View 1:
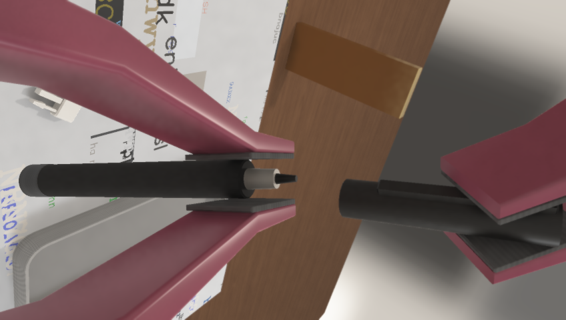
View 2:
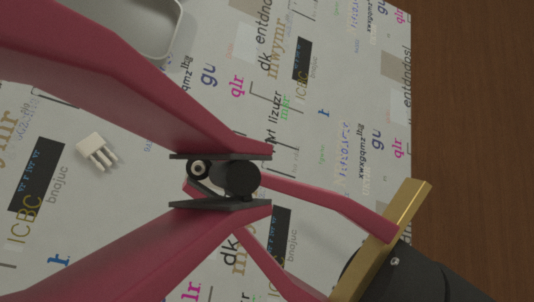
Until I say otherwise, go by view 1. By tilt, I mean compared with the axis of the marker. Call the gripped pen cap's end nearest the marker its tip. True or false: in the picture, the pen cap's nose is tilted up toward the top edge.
True
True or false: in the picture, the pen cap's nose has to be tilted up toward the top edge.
False
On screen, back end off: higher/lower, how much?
Lower, 6.0°
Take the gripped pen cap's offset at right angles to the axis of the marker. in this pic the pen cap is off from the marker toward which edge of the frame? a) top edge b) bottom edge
b
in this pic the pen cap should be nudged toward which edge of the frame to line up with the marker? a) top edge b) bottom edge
a
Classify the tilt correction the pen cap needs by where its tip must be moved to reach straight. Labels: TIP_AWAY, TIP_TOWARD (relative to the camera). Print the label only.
TIP_TOWARD
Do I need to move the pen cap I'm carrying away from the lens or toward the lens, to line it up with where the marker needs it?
I need to move it away from the lens.
